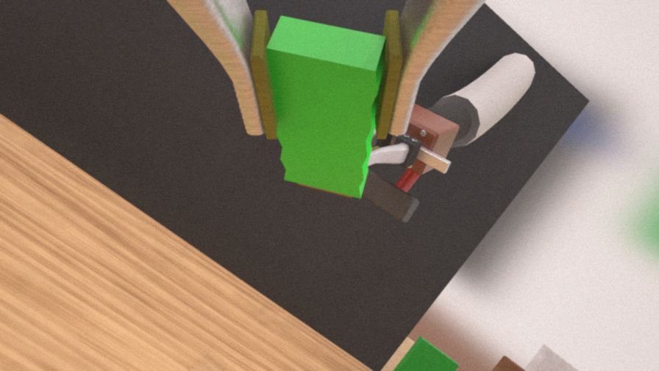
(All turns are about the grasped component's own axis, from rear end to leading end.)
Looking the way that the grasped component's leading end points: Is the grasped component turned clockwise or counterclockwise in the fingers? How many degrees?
Clockwise, 16°
